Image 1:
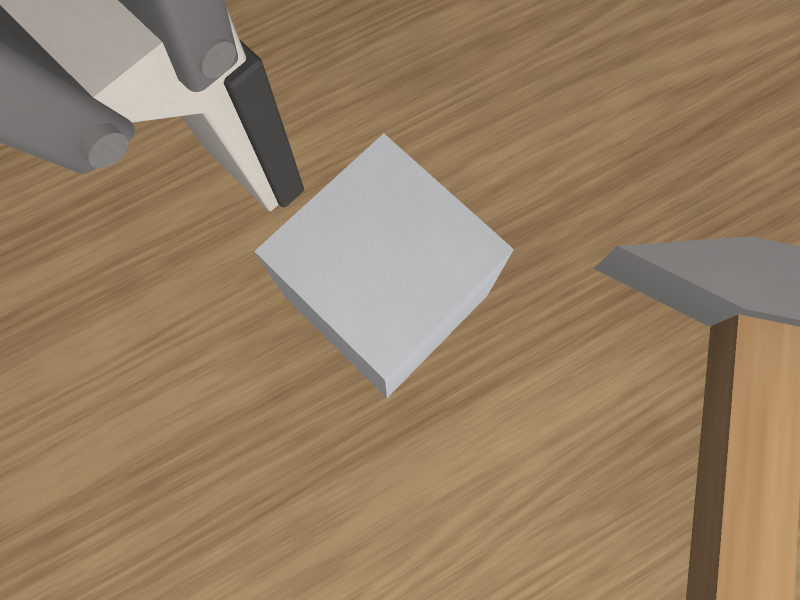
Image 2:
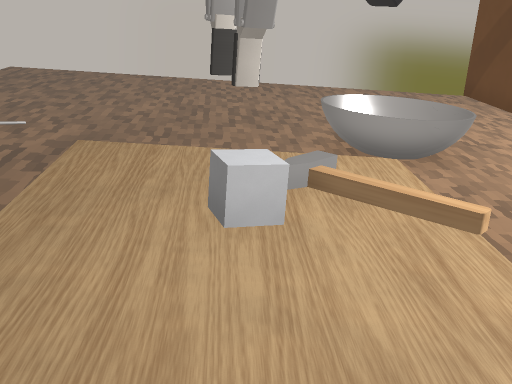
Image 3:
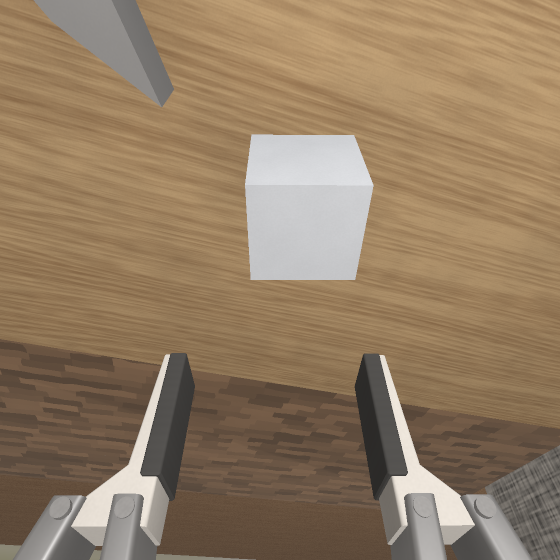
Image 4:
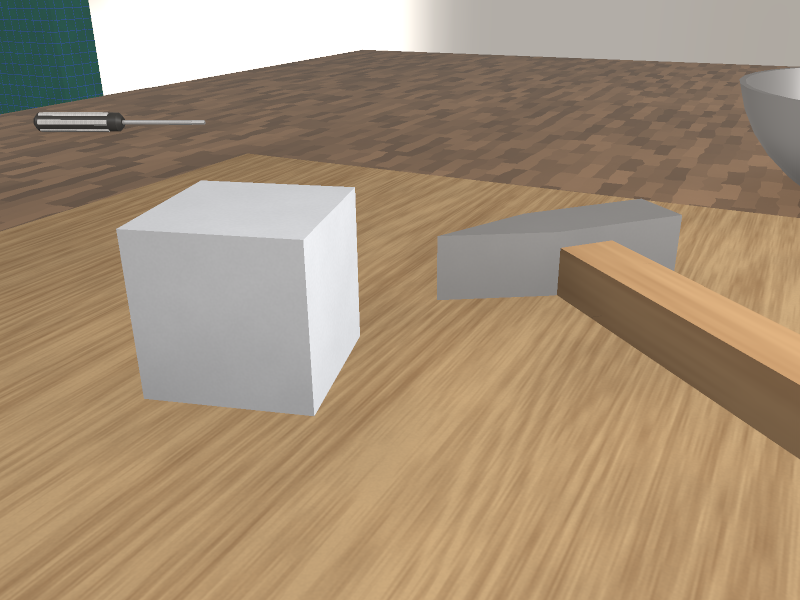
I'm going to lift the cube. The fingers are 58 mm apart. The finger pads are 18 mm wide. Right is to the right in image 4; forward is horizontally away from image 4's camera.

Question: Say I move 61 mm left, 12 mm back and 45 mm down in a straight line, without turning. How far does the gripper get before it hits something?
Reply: All the way
